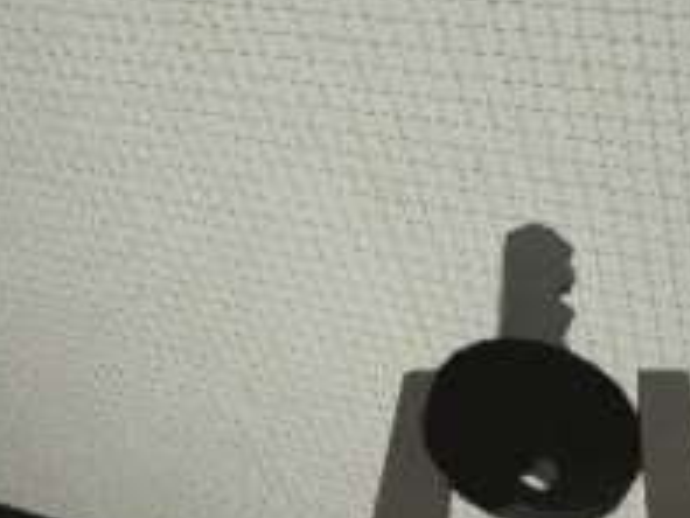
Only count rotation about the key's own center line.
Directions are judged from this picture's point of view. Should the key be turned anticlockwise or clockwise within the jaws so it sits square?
Anticlockwise

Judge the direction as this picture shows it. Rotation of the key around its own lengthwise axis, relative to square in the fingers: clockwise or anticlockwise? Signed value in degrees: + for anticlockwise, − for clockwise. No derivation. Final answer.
-18.2

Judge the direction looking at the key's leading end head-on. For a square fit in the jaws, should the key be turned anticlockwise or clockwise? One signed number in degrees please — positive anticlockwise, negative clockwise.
-18.2

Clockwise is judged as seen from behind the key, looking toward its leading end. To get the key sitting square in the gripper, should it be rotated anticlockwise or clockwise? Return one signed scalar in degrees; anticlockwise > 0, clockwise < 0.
18.2
